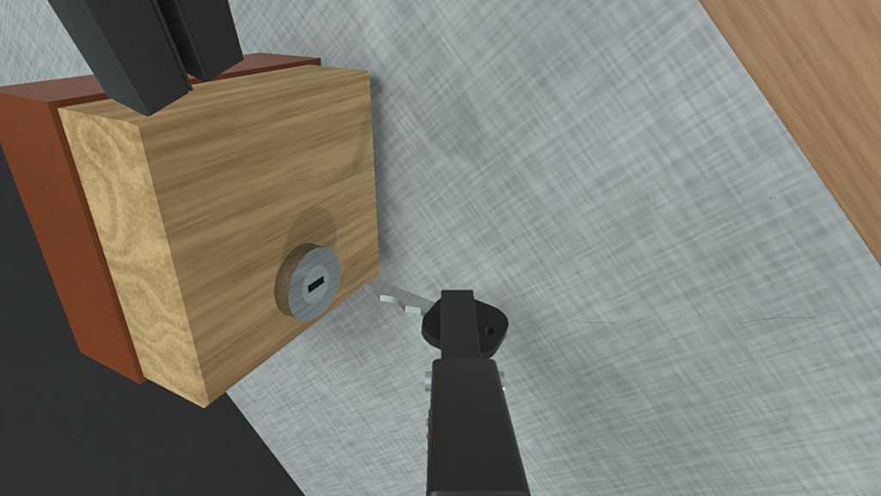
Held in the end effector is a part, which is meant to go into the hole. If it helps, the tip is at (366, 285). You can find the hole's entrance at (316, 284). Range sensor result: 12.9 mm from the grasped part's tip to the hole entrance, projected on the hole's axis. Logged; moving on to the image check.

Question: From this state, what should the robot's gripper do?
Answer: Swing the part's rear end 4° up in the image and 7° towards the camera, pivoting on its tip. Move the part 5 mm down in the image and 11 mm towards the camera. Then slide it straight in.

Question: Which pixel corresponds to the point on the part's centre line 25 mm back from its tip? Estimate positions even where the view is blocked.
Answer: (427, 310)

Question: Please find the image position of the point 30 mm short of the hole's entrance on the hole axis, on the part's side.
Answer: (386, 307)

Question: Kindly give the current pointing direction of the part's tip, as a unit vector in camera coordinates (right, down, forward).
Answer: [-0.89, -0.32, 0.33]

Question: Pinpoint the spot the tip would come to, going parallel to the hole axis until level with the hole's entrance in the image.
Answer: (338, 276)

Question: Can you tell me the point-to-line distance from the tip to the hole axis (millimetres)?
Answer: 12
